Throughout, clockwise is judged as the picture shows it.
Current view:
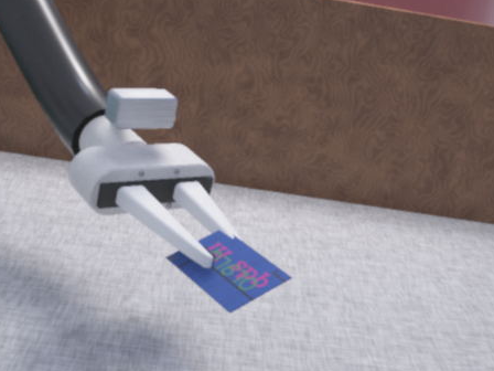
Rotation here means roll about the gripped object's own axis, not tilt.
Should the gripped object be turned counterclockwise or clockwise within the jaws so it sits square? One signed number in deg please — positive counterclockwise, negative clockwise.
-21
